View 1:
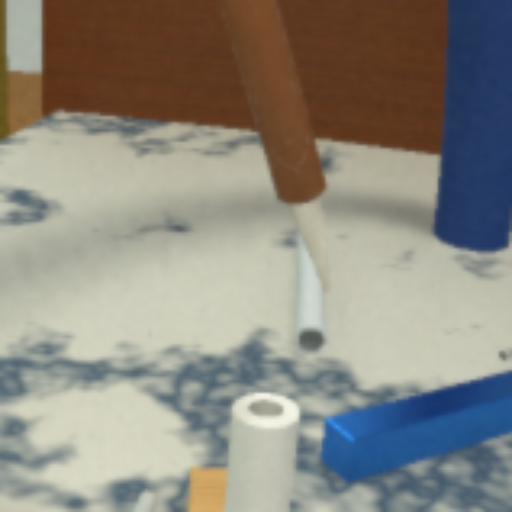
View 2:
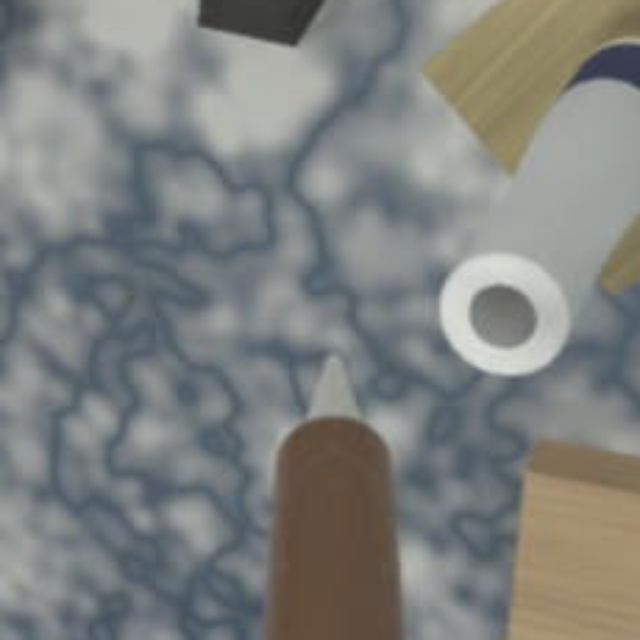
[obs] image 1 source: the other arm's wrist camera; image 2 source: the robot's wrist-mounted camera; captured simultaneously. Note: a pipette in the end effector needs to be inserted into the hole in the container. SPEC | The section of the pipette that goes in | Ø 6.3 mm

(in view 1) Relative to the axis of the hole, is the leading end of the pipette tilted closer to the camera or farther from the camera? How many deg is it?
farther, 5°

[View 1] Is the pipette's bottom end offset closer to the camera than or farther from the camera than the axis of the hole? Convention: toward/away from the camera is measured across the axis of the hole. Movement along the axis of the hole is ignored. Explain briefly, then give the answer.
View 1: leading end at (328, 291), hole at (266, 408)
View 2: leading end at (333, 361), hole at (502, 316)
Let g be the gap along the axis, d the offset away from view 1's camera, and s the offset to the right in view 1
s ≈ 9.6 mm
In view 1 it looks 21.9 mm out along the axis: 0.87 g + 0.49 d - 0.01 s = 21.9
In view 2 it looks 10.7 mm out along the axis: 0.45 g + 0.86 d + 0.25 s = 10.7
Solving: g = 28.1 mm, d = -5.1 mm
So: closer

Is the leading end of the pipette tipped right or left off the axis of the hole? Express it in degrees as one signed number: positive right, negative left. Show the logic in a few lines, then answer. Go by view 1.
Leading end at (328, 291)
50 mm back along its center line: (255, 25)
If it were straight, that would be at (350, 13)
The difference has a component of 94.0 px left
At about 6.1 px/mm, that's 94.0 / 6.1 = 15.4 mm
Its rear end leans asin(15.4 / 50) = 18° that way, so its leading end points right
So: 18

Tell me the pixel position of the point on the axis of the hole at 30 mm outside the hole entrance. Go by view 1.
(277, 266)

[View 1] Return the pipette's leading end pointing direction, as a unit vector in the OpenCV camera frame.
[0.31, 0.84, 0.44]

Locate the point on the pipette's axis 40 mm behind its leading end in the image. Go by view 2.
(333, 615)

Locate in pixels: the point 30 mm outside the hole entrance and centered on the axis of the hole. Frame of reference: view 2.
(422, 452)

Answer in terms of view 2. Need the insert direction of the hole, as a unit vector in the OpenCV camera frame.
[0.32, -0.35, 0.88]

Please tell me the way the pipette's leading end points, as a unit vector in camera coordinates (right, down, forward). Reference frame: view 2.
[0.00, -0.35, 0.94]

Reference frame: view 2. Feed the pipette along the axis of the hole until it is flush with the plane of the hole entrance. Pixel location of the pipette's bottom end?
(421, 248)

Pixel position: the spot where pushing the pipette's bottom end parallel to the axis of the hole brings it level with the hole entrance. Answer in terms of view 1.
(313, 425)

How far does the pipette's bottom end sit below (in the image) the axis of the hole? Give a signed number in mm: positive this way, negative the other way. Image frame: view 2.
-6.4
